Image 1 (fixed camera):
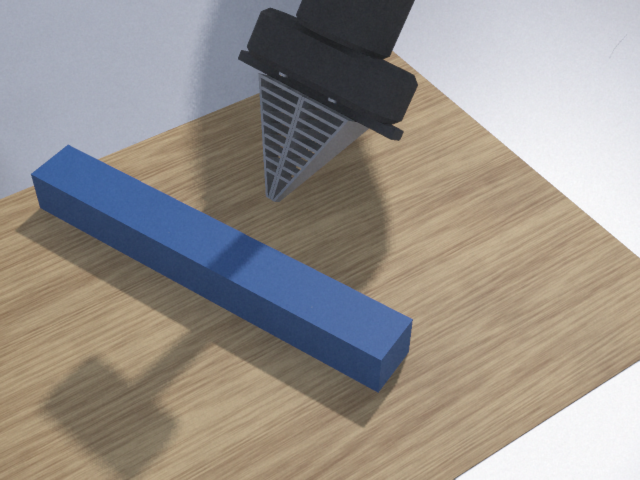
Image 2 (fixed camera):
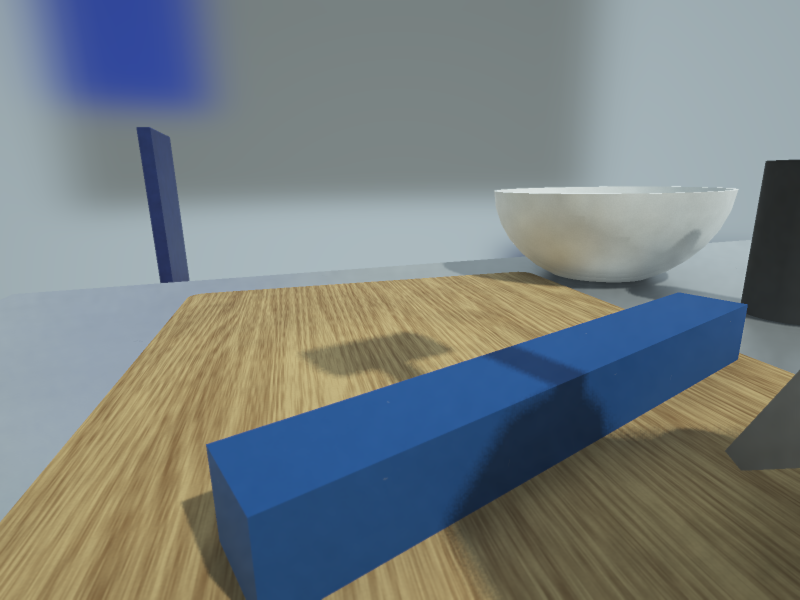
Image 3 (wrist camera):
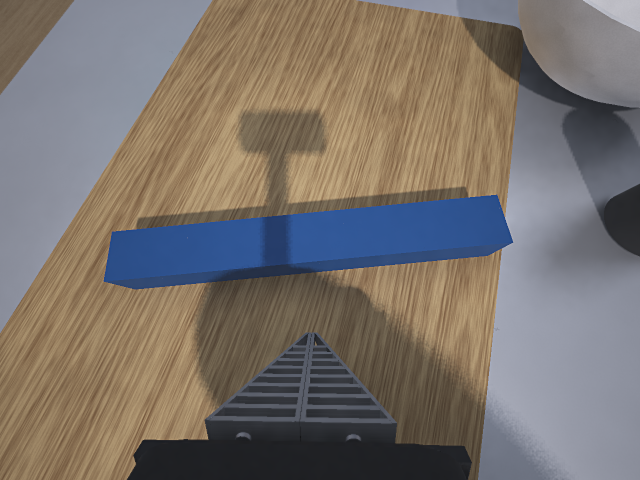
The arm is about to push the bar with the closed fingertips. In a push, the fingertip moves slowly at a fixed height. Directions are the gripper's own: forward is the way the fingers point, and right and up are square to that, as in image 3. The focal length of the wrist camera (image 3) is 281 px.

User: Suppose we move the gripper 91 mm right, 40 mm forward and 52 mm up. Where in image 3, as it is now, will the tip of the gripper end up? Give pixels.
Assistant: [460, 224]

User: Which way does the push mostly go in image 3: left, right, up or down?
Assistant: right

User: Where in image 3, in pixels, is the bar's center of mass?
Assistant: [307, 244]

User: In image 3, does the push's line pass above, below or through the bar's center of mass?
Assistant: Below it

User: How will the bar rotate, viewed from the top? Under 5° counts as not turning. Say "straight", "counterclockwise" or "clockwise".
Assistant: counterclockwise

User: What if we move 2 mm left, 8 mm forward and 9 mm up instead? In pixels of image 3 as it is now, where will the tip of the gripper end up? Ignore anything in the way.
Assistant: [307, 314]

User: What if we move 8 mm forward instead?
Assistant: [312, 327]

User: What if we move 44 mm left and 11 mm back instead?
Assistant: [225, 350]

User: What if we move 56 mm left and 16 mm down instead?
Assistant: [215, 358]

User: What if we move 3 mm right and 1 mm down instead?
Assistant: [316, 338]
